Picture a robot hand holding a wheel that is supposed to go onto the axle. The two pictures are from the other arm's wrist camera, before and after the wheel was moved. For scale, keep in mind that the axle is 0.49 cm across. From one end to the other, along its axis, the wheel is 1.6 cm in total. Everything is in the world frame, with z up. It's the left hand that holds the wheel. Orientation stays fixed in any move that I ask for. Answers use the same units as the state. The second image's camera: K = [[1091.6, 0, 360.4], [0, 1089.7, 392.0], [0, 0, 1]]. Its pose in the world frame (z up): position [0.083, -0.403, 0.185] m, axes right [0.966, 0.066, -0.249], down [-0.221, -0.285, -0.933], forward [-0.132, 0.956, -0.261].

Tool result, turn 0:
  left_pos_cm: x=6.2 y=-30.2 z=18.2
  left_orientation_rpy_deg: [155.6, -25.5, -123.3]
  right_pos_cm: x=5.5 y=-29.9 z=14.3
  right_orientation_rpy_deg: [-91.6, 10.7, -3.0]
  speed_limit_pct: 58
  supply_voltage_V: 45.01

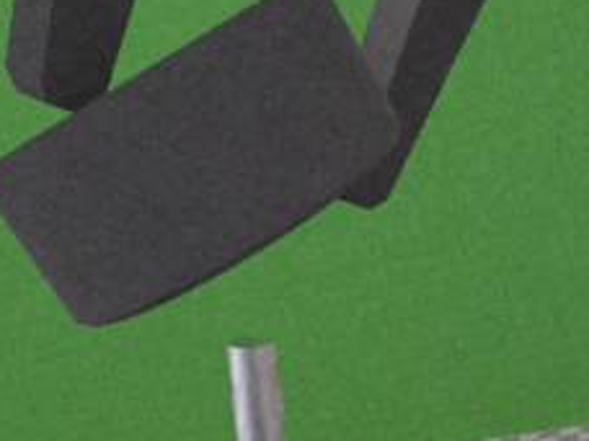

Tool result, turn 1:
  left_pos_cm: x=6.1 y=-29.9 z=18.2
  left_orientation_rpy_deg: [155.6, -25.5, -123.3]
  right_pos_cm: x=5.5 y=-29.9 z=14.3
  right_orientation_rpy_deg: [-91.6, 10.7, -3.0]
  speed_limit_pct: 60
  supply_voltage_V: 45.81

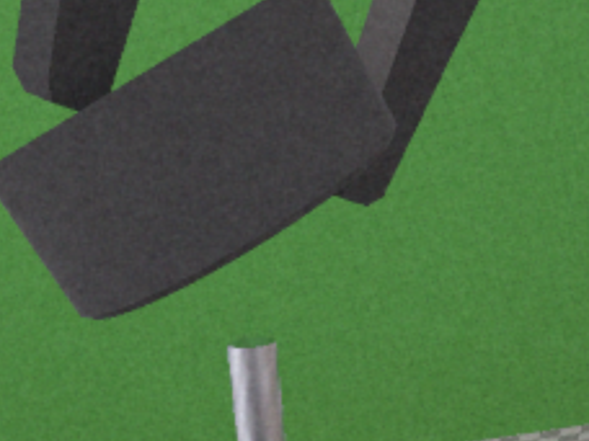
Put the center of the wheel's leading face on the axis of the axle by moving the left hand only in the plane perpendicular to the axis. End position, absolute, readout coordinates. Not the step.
x=6.1 y=-29.9 z=18.2

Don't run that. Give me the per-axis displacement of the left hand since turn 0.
x=-0.1 y=0.3 z=0.0

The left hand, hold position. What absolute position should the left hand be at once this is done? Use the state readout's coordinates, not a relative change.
x=6.1 y=-29.9 z=18.2
